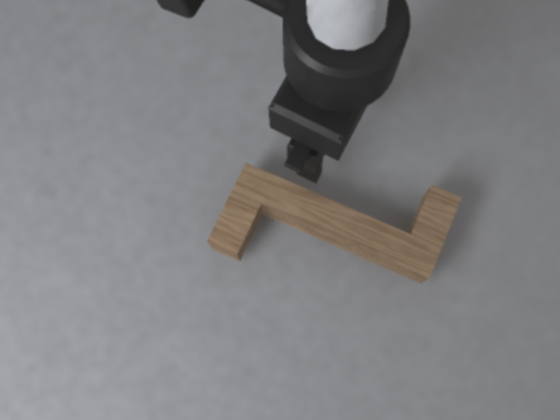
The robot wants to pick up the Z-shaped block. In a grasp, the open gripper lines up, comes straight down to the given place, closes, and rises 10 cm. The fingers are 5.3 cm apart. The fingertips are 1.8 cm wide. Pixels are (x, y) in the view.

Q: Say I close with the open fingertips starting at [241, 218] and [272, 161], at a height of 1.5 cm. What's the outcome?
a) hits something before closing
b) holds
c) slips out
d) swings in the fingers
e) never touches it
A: a
